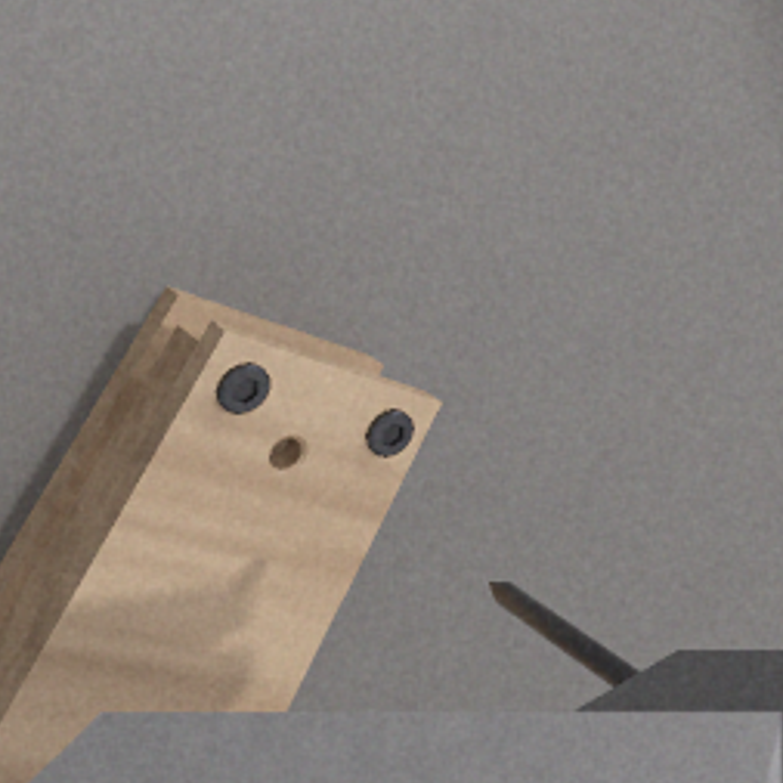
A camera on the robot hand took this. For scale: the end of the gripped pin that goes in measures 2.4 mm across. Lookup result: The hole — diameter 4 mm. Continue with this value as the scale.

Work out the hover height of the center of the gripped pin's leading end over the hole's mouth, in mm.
44

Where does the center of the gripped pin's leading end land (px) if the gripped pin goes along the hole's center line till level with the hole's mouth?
(340, 460)

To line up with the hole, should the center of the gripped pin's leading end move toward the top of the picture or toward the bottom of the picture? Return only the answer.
up

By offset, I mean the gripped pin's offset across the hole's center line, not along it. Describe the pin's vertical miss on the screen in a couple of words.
Too far down

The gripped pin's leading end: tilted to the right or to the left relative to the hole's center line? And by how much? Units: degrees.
0°

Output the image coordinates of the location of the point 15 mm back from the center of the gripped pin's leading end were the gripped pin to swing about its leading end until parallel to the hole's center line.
(557, 638)

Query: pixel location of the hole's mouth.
(287, 455)

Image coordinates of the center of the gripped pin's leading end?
(490, 582)

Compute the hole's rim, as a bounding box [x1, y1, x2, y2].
[271, 439, 303, 471]

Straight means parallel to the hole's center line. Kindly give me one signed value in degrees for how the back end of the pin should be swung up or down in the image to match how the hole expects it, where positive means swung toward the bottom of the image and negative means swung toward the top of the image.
+3°
